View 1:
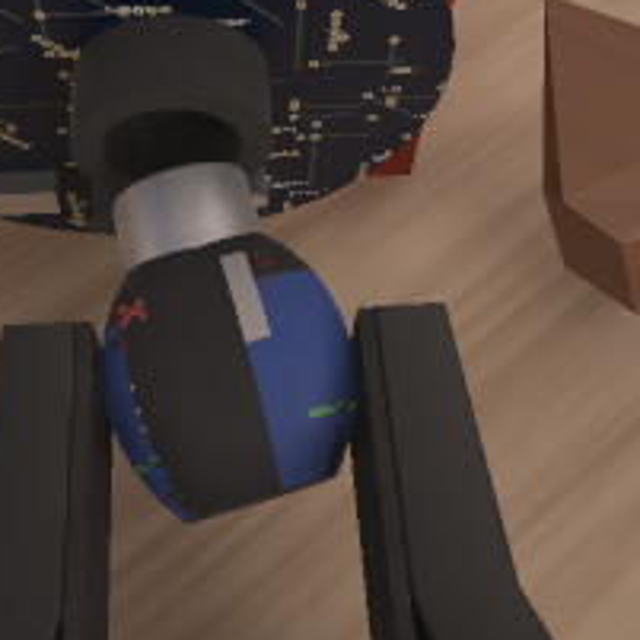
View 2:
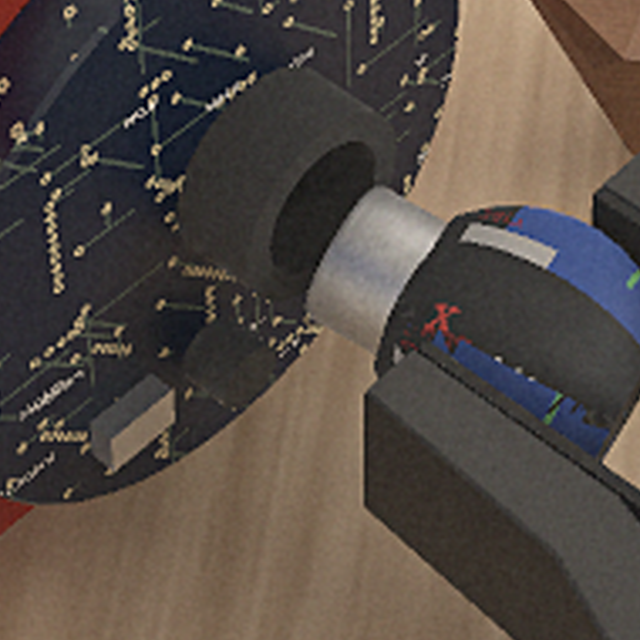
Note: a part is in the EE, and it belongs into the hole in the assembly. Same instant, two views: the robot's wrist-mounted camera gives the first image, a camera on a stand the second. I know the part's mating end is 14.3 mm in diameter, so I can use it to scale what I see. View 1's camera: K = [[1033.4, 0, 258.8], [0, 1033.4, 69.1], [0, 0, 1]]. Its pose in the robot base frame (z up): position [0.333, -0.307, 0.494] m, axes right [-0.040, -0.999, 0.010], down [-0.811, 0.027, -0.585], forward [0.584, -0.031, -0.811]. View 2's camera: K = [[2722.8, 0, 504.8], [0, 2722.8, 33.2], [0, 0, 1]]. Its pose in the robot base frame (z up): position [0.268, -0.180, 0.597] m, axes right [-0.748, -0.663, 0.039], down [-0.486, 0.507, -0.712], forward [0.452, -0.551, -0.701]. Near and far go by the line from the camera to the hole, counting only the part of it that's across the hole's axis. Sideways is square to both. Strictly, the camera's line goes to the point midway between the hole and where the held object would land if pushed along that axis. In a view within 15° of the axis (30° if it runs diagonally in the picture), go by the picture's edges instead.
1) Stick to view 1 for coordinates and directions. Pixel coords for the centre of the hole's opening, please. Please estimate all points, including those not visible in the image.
(172, 148)
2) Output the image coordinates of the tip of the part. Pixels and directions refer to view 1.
(178, 189)
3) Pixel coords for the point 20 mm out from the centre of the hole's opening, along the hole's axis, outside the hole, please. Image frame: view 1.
(174, 338)
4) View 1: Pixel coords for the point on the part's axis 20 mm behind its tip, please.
(229, 381)
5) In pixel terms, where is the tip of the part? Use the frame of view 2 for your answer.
(342, 249)
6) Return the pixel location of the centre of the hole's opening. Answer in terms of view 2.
(323, 207)
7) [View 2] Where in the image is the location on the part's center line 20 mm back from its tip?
(525, 353)
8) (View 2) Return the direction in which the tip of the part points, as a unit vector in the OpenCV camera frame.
[-0.87, -0.47, 0.17]
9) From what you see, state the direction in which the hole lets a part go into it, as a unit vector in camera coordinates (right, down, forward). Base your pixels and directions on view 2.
[-0.76, -0.48, 0.44]
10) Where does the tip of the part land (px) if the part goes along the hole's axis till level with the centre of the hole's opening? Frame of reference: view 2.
(326, 238)
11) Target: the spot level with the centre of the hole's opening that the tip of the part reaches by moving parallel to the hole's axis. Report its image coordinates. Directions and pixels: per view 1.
(178, 172)
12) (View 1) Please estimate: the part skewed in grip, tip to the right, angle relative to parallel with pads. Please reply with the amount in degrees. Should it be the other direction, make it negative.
-13
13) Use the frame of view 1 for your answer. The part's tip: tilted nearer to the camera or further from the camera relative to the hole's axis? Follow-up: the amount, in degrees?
Nearer, 10 degrees
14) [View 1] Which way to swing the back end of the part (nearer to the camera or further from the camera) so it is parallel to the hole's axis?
Nearer
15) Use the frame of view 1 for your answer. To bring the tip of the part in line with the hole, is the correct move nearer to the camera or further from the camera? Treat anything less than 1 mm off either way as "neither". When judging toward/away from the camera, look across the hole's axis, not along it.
Nearer
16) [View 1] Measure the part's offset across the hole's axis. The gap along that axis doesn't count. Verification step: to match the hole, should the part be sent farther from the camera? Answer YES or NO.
NO
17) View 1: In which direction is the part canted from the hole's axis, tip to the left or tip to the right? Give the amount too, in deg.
Left, 13 degrees
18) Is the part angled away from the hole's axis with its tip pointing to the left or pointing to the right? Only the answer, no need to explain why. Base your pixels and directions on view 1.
Left
